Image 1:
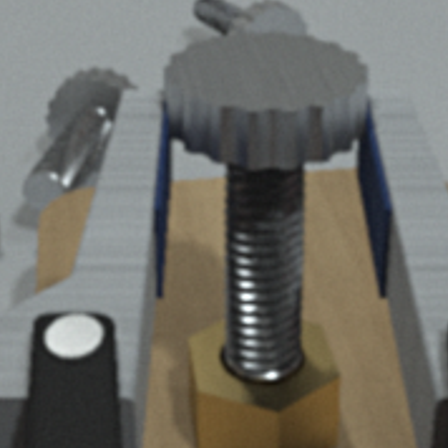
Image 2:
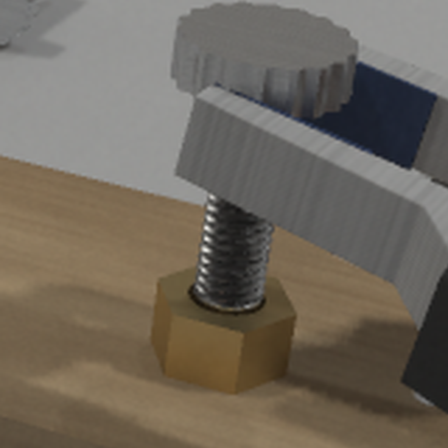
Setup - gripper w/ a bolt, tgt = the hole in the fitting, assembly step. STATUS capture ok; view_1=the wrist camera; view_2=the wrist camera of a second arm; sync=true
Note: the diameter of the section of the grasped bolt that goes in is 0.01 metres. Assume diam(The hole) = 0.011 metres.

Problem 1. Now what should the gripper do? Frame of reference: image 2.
It's lined up and straight, so slide it straight in.
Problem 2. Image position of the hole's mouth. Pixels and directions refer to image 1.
(262, 356)
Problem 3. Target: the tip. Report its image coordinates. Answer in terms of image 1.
(263, 355)
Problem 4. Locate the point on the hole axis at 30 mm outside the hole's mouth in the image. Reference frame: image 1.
(264, 139)
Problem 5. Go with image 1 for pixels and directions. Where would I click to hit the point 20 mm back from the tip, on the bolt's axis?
(264, 214)
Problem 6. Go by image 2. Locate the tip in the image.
(227, 295)
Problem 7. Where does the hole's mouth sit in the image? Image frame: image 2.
(226, 296)
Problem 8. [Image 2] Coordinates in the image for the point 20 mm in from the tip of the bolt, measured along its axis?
(247, 167)
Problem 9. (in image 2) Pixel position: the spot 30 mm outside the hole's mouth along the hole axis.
(256, 100)
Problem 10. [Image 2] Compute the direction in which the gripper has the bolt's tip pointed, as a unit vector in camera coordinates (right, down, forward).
[-0.08, 0.86, 0.50]
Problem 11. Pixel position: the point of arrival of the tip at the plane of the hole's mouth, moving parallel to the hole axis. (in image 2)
(227, 296)
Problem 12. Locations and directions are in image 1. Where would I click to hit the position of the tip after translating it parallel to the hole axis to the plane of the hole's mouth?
(263, 356)
